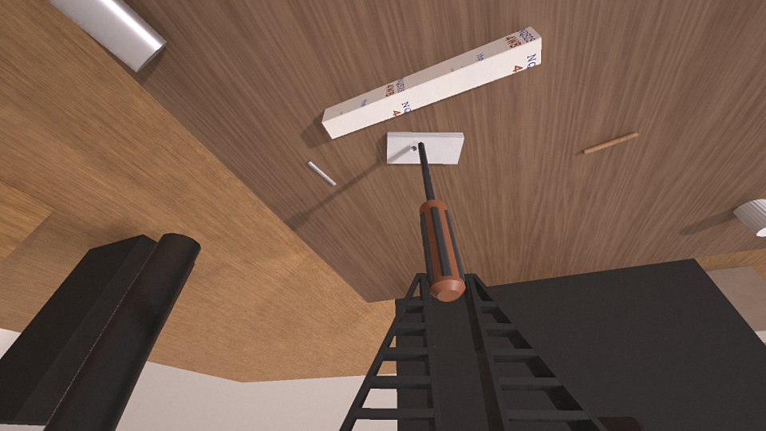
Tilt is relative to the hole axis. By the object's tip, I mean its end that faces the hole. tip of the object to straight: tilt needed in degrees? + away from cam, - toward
-7°

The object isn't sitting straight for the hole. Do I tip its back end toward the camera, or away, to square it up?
Away

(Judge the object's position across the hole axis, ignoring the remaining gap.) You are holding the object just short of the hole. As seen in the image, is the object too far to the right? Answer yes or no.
Yes

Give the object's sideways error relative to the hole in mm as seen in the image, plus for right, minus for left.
+6.0 mm

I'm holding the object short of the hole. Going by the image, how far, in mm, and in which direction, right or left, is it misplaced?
6.0 mm, right

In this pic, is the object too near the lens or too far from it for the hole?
Too near

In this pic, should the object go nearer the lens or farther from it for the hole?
Farther

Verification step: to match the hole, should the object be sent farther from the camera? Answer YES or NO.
YES
